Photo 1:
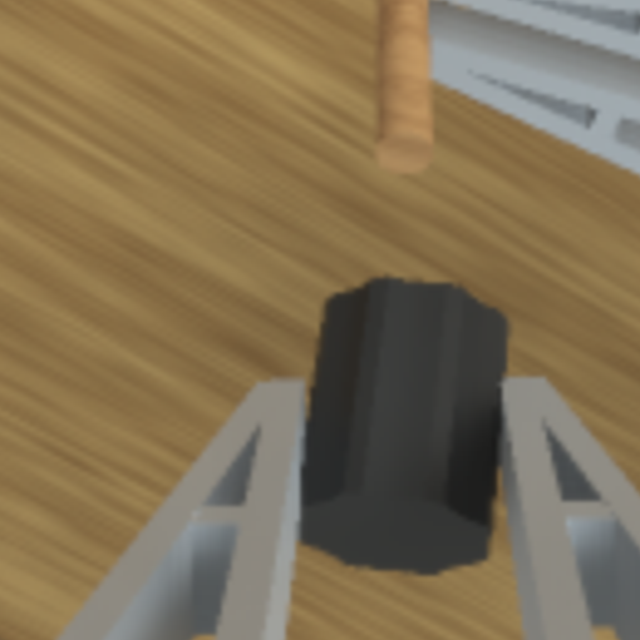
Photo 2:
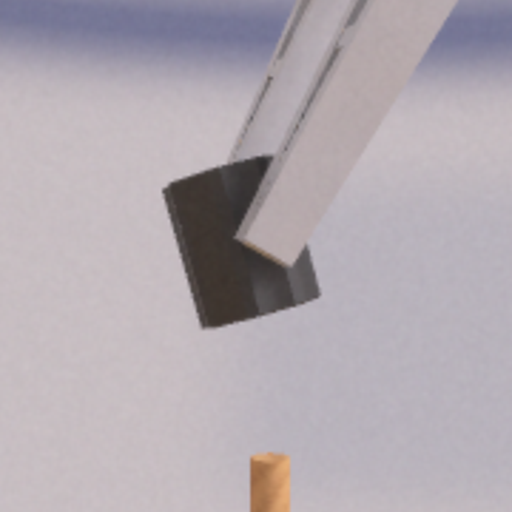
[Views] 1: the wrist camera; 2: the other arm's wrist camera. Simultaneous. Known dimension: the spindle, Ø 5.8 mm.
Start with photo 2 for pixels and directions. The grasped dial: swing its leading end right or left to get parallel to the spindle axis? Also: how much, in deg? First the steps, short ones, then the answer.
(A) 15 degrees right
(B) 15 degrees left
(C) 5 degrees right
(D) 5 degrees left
Leading end at [261, 313]
20 mm back along its center line: [222, 172]
If it were straight, that would be at [261, 167]
The difference has a component of 38.6 px left
At about 7.27 px/mm, that's 38.6 / 7.27 = 5.3 mm
Its tail end leans asin(5.3 / 20) = 15° that way, so its leading end points right
Answer: B

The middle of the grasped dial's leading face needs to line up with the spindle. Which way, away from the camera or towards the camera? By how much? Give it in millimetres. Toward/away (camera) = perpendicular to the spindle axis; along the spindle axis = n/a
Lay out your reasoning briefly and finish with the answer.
Photo 2: leading end at [261, 313], spindle at [270, 457]
Photo 1: leading end at [416, 323], spindle at [404, 153]
Let g be the gap along the axis, d the offset away from photo 2's camera, and s the offset to the right in photo 2
s ≈ -1.3 mm
In photo 2 it looks 20.3 mm out along the axis: 0.97 g + 0.22 d = 20.3
In photo 1 it looks 0.9 mm across the axis (right is positive): -0.95 d + 0.32 s = 0.9
Solving: g = 21.2 mm, d = -1.4 mm
Answer: Away, 1.4 mm
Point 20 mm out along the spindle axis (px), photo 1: [406, 301]
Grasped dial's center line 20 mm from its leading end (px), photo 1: [392, 534]
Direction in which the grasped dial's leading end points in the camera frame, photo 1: [0.10, -0.80, 0.59]
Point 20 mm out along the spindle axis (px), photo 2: [270, 320]
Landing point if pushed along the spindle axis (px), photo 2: [261, 459]
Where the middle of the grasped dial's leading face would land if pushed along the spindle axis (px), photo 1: [413, 165]

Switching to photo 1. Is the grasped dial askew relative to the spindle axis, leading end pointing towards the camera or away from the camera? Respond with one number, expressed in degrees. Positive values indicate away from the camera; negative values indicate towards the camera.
-14
